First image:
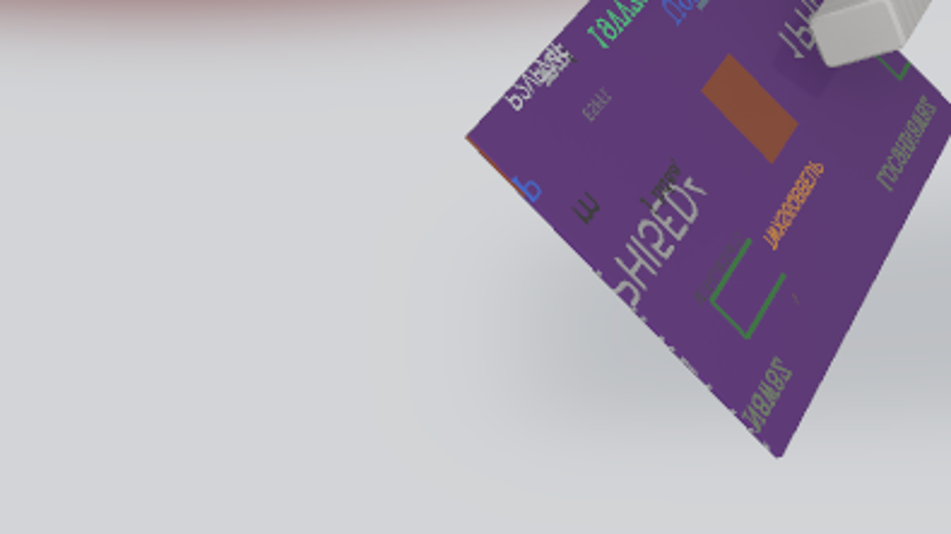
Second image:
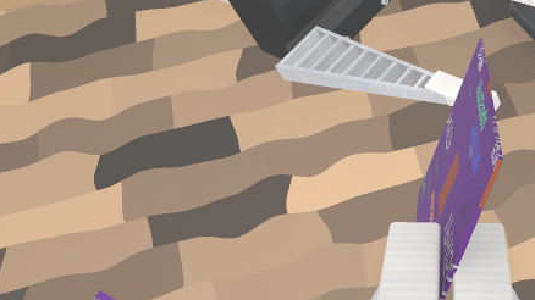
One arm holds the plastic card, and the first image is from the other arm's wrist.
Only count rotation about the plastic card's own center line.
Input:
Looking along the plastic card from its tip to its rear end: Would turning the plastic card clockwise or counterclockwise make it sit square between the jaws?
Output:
clockwise
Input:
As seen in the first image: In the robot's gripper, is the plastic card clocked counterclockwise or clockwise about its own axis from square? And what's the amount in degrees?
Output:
counterclockwise, 20 deg
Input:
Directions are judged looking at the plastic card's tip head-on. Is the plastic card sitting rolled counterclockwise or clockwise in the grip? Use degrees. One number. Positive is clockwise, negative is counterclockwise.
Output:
-20
